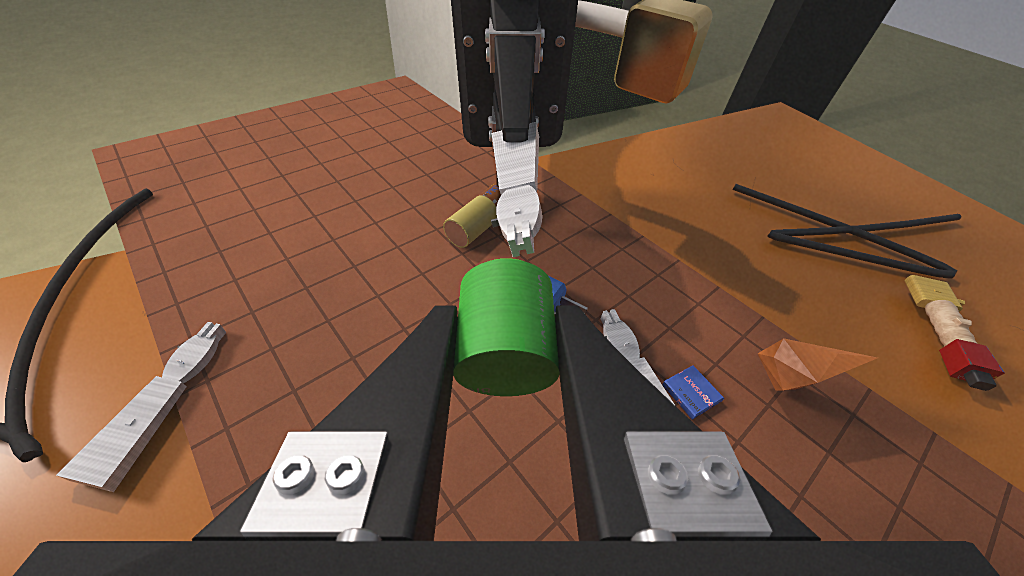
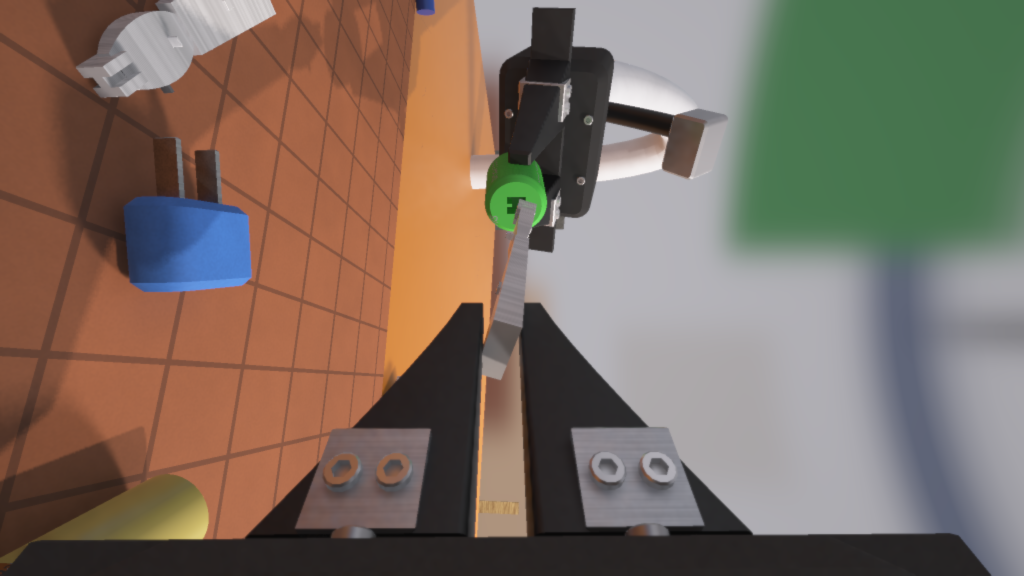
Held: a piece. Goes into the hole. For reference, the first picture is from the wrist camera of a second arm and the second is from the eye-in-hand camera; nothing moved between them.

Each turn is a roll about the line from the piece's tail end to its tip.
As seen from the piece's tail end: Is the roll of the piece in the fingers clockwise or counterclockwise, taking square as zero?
clockwise

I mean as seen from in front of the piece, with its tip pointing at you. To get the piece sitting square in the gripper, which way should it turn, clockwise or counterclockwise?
clockwise

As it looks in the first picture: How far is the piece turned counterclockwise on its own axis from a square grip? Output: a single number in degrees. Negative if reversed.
15

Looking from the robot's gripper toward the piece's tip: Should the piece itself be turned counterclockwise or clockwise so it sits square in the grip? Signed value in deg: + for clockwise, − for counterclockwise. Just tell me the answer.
-15

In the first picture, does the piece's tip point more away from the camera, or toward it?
toward

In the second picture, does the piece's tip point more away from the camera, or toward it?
away
